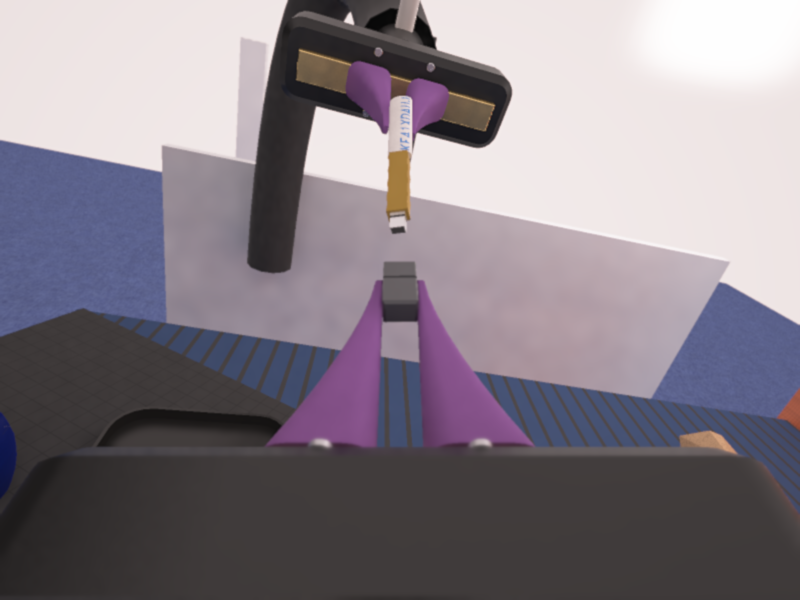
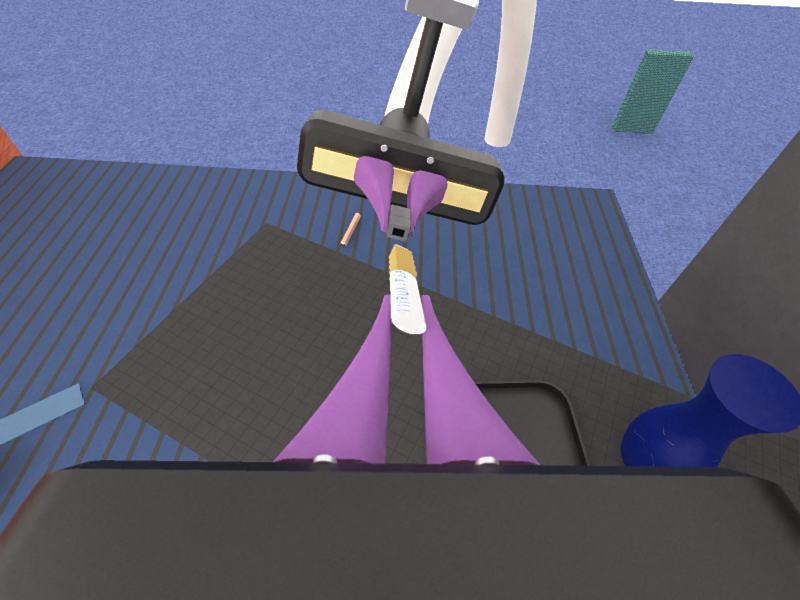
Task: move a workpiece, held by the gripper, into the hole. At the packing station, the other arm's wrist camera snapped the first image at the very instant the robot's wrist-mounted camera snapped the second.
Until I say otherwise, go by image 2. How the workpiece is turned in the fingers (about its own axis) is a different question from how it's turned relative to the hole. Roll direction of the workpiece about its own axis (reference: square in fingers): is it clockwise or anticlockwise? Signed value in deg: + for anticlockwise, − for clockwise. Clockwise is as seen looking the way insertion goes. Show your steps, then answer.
Across its leading end, its midline runs from (394,247) to (405,252)
Square in the fingers, that would run from (393,250) to (406,250)
So it's rolled about 25° clockwise
Answer: -25

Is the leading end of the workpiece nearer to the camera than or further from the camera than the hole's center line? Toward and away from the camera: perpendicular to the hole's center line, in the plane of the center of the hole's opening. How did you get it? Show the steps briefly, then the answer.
Image 2: leading end at (399,250), hole at (398,232)
Image 1: leading end at (398,230), hole at (399,271)
Let g be the gap along the axis, d the offset away from image 2's camera, and s the offset to the right in image 2
s ≈ 1.1 mm
In image 2 it looks 9.3 mm out along the axis: 0.49 g + 0.87 d = 9.3
In image 1 it looks 17.8 mm out along the axis: 0.59 g - 0.78 d + 0.19 s = 17.8
Solving: g = 25.2 mm, d = -3.5 mm
Answer: Nearer

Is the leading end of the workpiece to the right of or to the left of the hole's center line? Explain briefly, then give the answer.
Leading end at (399,250), hole at (398,232)
Gap along the axis ≈ 25.0 mm
Pushed straight in, it lands at (400,227)
Its miss has a component of 2.0 px to the right
Scale that way ≈ 1.74 px/mm
Offset = 2.0 / 1.74 = 1.1 mm
Answer: Right

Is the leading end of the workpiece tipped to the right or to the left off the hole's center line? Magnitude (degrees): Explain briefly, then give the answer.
Leading end at (399,250)
50 mm back along its center line: (403,281)
If it were straight, that would be at (398,310)
The difference has a component of 4.5 px to the right
At about 2.34 px/mm, that's 4.5 / 2.34 = 1.9 mm
Its back end leans asin(1.9 / 50) = 2° that way, so its leading end points to the left
Answer: 2° left

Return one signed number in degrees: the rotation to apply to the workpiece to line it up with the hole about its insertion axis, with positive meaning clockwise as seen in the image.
-11

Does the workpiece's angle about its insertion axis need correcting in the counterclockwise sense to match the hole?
Yes.

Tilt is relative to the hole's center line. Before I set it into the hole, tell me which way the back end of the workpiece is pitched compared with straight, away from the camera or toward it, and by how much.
Toward the camera by 17°

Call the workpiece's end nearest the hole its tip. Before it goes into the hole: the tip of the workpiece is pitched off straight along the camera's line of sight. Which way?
Away from the lens
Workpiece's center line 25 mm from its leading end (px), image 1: (398,189)
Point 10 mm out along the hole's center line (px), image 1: (399,257)
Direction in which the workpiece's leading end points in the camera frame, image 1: [-0.01, 0.84, -0.54]
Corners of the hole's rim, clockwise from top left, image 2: (393,227), (405,230), (403,237), (391,234)
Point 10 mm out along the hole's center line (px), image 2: (398,241)
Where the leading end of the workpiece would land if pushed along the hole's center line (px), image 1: (398,264)
